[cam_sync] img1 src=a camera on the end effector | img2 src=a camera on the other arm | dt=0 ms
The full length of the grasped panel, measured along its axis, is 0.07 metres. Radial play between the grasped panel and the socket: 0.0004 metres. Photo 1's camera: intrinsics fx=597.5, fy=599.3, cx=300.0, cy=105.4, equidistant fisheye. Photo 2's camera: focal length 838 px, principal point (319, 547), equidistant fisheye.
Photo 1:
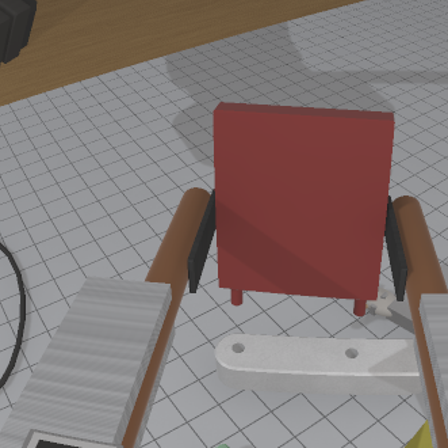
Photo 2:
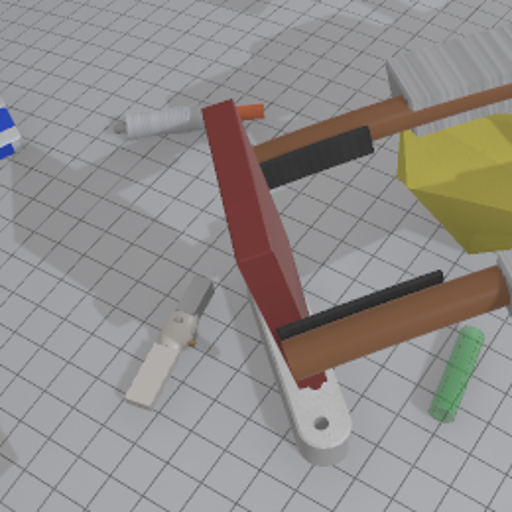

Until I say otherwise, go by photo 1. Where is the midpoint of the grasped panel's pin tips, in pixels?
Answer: (297, 309)
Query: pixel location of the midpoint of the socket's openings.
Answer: (295, 351)
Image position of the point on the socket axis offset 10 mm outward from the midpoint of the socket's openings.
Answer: (295, 334)
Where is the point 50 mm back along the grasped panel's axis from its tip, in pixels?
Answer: (302, 175)
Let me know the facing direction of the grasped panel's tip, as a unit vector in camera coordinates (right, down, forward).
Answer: [-0.03, 0.95, 0.31]
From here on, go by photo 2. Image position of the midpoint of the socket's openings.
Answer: (302, 369)
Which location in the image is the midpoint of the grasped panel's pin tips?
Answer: (300, 325)
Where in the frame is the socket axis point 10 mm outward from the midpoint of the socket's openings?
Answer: (301, 352)
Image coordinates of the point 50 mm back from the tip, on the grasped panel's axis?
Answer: (256, 224)
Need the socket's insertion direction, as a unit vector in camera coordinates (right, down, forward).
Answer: [0.00, 0.34, 0.94]
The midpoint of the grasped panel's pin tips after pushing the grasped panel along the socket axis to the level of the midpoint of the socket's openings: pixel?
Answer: (301, 368)
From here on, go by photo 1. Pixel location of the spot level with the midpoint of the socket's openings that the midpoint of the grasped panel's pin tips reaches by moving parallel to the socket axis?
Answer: (295, 351)
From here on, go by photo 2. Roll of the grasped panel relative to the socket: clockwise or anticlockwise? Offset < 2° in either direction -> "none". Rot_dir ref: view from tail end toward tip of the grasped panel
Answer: Clockwise
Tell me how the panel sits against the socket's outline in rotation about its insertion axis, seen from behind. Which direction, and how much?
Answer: Clockwise, 4 degrees
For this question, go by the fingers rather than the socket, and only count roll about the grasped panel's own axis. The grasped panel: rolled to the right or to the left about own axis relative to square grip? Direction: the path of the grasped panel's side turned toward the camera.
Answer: Left
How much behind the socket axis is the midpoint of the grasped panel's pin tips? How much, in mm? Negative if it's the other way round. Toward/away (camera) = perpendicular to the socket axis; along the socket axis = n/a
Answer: +0.3
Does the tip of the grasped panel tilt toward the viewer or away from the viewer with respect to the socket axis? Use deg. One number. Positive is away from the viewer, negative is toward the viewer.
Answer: +3
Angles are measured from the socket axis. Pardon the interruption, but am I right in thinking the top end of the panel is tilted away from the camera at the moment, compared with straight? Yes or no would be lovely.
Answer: No
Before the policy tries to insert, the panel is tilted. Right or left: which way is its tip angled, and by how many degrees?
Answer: Right, 11 degrees
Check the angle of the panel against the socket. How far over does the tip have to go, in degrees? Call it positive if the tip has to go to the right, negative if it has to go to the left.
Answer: -11°
